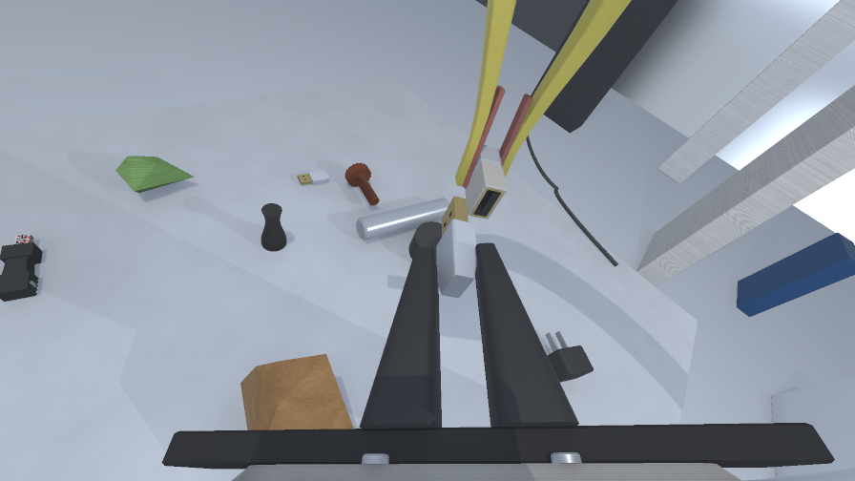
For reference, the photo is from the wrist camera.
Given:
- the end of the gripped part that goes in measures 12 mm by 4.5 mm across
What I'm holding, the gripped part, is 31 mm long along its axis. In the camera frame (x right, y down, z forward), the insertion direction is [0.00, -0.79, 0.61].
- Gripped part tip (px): (453, 209)
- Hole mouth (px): (486, 203)
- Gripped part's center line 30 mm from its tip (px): (456, 282)
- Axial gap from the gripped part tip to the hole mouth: 1.6 mm
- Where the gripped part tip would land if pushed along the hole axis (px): (453, 205)

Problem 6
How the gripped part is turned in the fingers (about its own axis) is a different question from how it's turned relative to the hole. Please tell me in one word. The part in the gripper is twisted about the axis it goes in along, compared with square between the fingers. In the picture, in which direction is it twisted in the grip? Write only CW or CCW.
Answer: CW

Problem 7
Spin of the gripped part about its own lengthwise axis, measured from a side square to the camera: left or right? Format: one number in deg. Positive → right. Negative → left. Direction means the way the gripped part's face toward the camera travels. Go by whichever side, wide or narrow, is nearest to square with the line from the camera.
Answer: 24

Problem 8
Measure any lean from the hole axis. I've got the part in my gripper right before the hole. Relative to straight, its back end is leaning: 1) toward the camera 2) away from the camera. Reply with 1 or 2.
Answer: 1

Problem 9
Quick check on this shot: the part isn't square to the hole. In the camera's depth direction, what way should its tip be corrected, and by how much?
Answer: Toward the camera, 2°

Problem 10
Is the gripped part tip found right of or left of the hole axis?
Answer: Left
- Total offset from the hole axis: 11.6 mm
